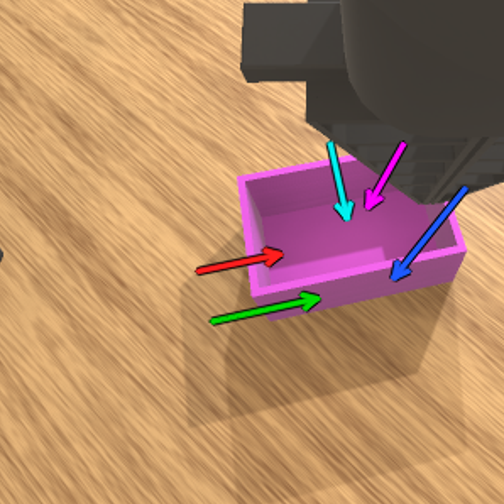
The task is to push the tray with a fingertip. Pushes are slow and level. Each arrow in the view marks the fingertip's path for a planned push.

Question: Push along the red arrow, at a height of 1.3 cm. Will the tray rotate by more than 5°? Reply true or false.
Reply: false
